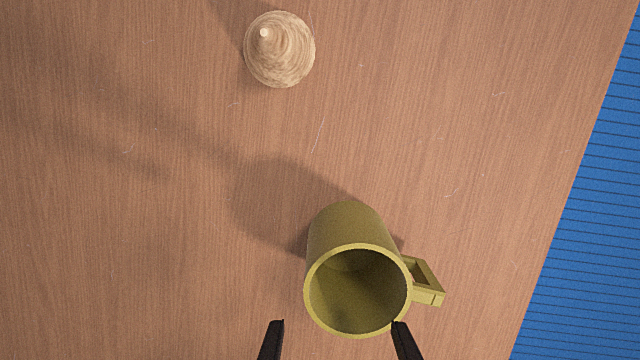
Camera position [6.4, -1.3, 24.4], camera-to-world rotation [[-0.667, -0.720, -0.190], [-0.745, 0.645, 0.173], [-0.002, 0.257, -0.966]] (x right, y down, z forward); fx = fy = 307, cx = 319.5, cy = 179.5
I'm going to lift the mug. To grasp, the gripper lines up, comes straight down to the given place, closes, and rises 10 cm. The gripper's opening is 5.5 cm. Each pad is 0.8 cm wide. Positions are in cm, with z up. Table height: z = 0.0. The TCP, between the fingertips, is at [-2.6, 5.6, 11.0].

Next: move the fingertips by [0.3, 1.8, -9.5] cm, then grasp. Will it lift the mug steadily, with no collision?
Yes

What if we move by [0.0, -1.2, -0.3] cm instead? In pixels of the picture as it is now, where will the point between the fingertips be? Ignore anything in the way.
[353, 308]

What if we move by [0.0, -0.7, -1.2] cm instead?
[346, 303]

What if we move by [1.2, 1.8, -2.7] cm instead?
[299, 297]

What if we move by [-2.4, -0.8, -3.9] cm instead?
[368, 299]

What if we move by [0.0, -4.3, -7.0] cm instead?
[377, 222]

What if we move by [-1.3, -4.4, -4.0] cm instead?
[401, 253]
